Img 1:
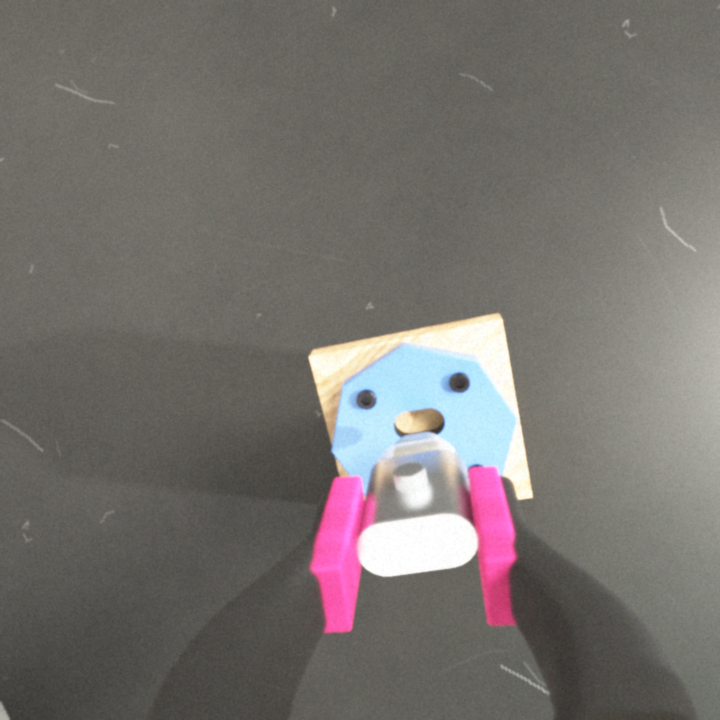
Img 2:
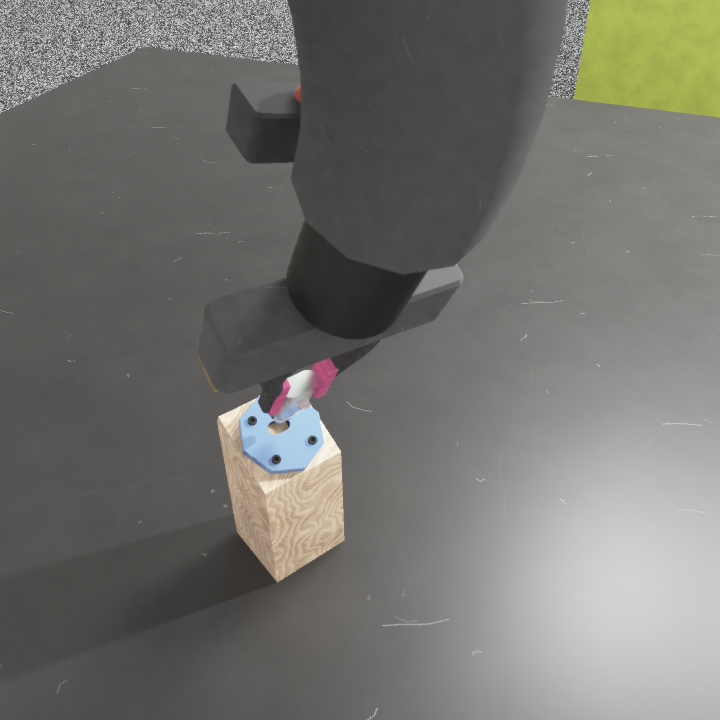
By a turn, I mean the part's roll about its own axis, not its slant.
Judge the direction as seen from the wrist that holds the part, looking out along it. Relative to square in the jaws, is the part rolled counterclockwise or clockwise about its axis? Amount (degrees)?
counterclockwise, 6 degrees
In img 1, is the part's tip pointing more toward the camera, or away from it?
away
